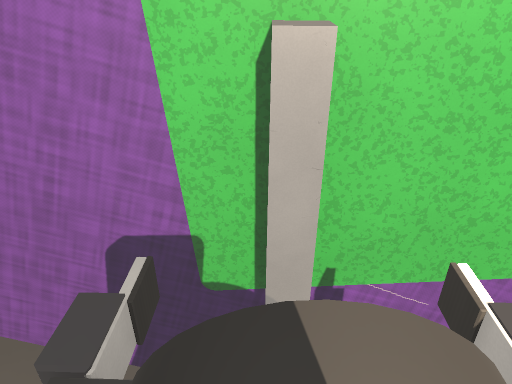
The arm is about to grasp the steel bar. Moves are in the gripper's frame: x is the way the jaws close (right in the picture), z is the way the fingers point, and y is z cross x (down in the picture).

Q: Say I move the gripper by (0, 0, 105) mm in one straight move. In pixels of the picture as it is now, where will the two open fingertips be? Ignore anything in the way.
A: (204, 156) and (371, 158)

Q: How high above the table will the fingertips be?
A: -16 mm

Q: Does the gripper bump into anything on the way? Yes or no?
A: Yes
